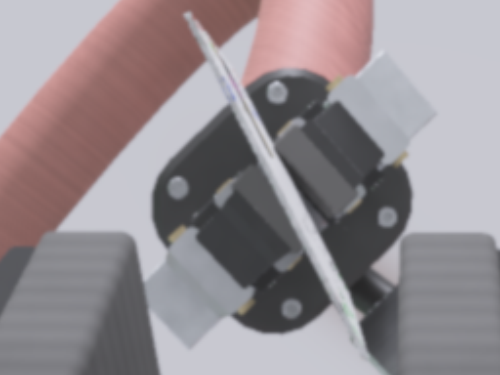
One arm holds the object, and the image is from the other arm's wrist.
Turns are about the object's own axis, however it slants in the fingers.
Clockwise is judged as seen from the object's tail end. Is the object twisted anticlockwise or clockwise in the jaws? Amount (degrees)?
15° anticlockwise
